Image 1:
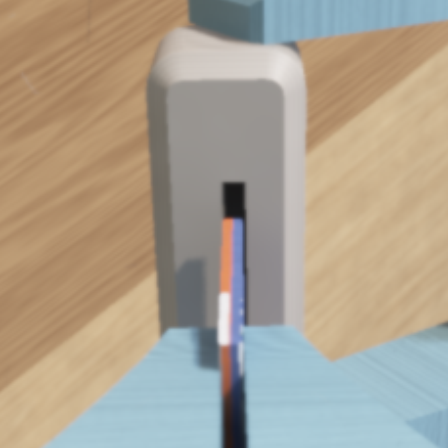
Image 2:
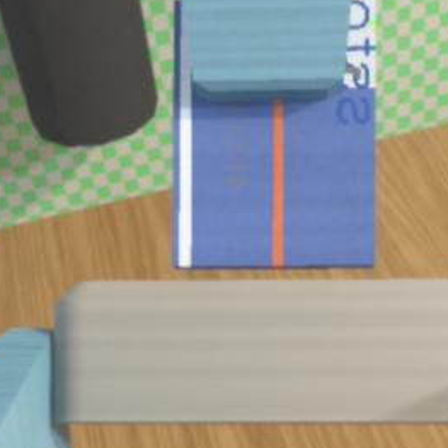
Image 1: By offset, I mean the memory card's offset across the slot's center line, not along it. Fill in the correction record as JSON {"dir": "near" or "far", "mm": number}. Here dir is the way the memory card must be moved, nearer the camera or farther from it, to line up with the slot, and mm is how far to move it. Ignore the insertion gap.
{"dir": "near", "mm": 3}
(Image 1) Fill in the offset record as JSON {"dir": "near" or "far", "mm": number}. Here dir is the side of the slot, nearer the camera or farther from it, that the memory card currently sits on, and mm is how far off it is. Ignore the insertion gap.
{"dir": "far", "mm": 3}
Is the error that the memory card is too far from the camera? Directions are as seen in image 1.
Yes
